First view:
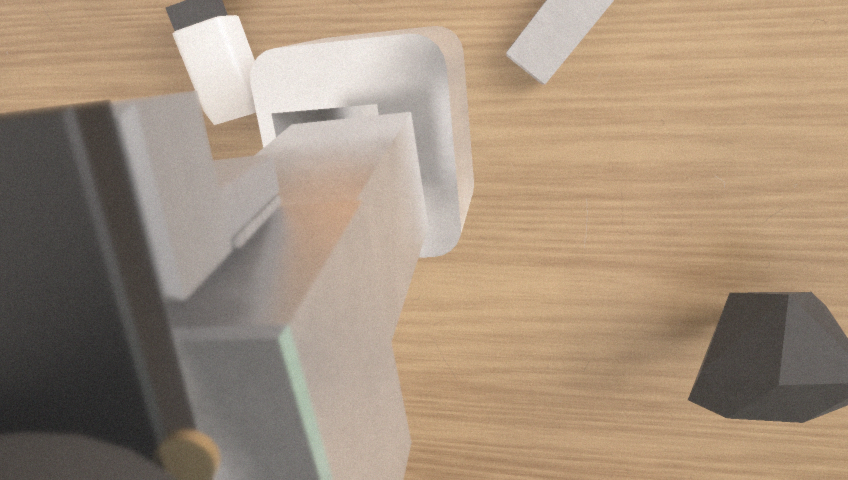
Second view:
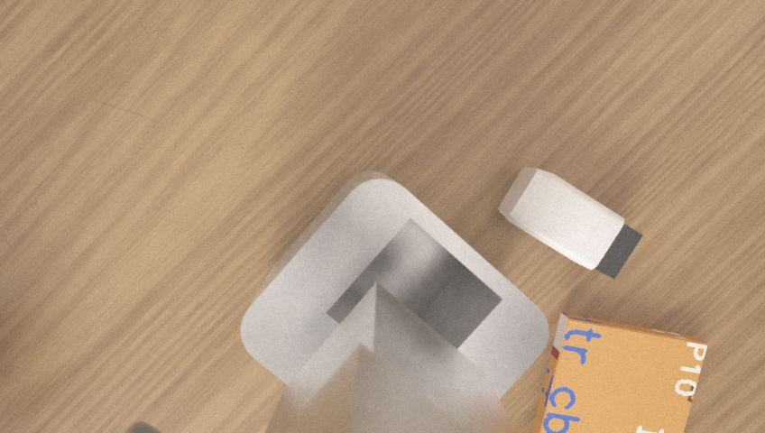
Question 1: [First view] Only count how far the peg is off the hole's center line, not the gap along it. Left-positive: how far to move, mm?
15.5 mm

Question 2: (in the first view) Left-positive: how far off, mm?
-15.5 mm

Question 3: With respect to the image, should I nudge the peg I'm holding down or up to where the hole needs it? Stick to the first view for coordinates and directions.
down

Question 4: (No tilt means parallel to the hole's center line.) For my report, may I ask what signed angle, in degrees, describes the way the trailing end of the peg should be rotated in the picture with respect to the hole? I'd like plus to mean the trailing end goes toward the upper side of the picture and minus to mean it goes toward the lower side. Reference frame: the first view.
+5.0°

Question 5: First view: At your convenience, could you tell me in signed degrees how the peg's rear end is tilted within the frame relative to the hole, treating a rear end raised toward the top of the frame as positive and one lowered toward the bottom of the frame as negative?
-5.0°

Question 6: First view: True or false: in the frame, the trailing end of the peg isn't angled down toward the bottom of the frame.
False
